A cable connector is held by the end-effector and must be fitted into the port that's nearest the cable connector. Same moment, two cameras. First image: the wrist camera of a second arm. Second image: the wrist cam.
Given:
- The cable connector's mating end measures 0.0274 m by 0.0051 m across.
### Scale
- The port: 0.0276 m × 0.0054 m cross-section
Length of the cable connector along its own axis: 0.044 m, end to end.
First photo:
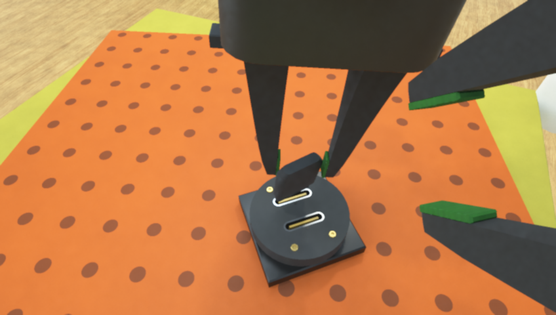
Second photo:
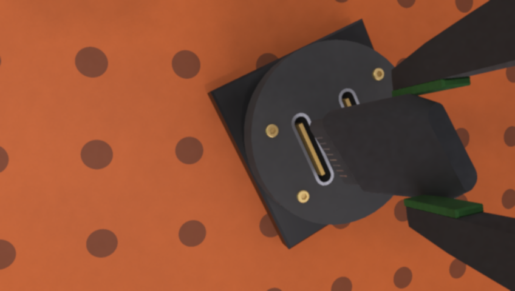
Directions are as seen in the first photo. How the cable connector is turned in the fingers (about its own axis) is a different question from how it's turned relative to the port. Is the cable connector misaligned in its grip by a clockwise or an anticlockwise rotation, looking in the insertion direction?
Anticlockwise

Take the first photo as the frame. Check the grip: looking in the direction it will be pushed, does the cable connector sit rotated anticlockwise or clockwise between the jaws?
It sits rotated anticlockwise between the jaws.

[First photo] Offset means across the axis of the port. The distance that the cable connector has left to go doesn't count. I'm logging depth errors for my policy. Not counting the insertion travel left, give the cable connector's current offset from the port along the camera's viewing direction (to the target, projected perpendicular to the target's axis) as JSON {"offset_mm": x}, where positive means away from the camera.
{"offset_mm": -2}

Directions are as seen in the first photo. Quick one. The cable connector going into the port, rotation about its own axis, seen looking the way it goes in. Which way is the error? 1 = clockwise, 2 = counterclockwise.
2

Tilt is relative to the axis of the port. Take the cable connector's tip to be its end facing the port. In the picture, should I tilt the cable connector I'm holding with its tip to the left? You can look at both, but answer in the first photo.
No

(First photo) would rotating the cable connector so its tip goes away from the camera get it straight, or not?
no

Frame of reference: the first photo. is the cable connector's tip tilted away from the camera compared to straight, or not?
yes

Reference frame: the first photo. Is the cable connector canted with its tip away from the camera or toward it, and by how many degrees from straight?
Tip away from the camera, 12°
